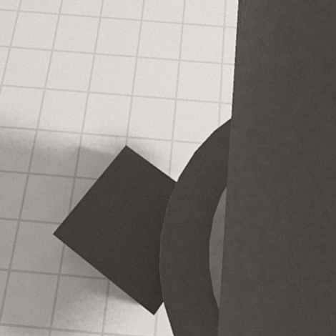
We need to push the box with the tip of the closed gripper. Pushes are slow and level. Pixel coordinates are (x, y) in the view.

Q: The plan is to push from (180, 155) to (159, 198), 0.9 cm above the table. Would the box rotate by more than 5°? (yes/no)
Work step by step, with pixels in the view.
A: In the view, it goes mostly down.
The center of mass is at (141, 227).
The push's line passes through the center of mass.
Pushing down, through the center of mass, slides it with almost no turn.
Answer: no
